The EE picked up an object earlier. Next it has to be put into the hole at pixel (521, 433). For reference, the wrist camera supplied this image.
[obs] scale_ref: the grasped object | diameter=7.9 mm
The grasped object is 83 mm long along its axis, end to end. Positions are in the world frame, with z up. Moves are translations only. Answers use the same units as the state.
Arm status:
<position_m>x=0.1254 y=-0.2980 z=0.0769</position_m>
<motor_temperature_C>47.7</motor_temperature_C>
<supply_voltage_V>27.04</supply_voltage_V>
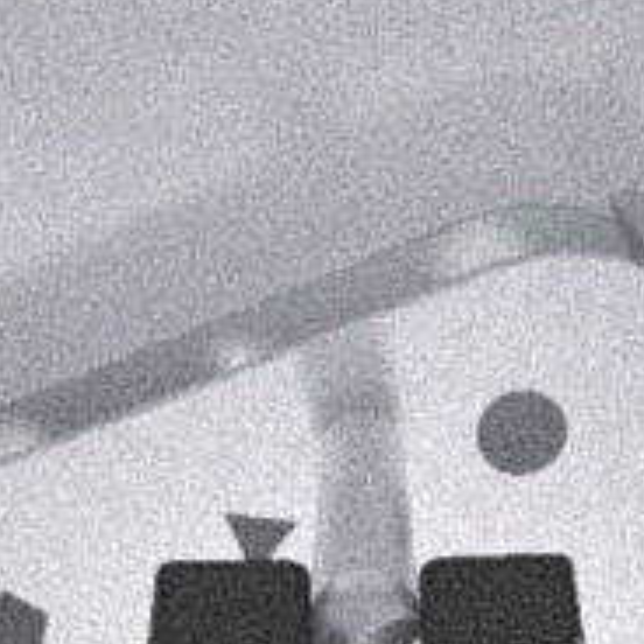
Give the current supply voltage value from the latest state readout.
27.04 V
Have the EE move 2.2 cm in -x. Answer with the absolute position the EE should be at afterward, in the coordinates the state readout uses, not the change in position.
x=0.1034 y=-0.2980 z=0.0769
